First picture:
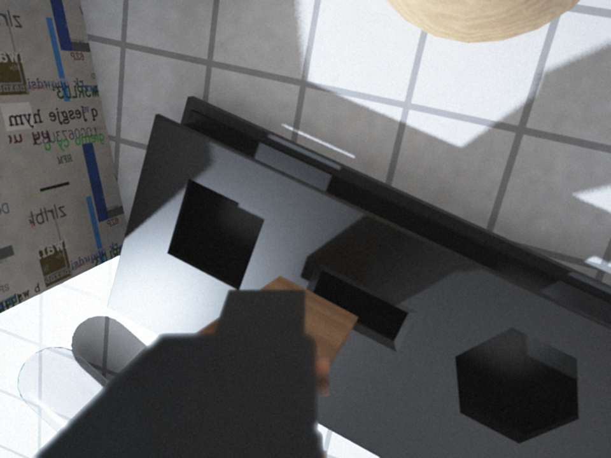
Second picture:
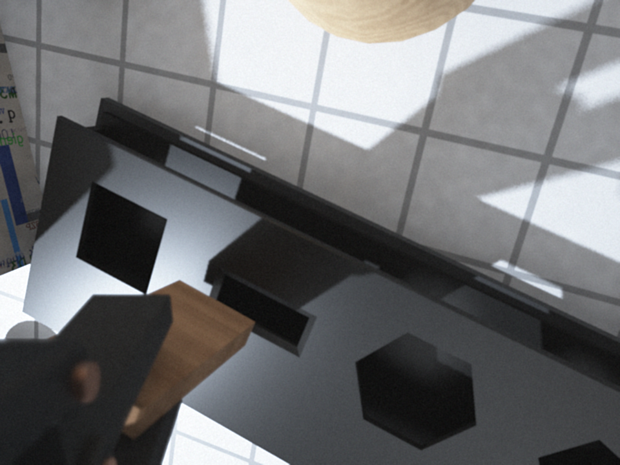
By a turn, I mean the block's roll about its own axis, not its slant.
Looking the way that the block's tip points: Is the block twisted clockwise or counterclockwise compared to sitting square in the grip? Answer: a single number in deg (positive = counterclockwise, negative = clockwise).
-20.2
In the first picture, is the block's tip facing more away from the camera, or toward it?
away
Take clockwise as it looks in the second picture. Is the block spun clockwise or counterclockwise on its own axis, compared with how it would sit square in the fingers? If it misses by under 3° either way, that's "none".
clockwise
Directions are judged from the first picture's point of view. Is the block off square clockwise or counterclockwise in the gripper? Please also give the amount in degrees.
clockwise, 20.2°
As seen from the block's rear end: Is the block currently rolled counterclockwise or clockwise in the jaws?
clockwise
